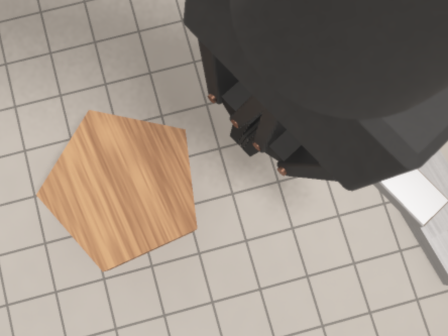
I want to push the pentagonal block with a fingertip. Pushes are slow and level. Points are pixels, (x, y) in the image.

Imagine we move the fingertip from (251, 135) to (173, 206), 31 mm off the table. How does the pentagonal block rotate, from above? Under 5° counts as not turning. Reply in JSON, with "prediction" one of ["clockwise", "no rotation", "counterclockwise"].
{"prediction": "clockwise"}
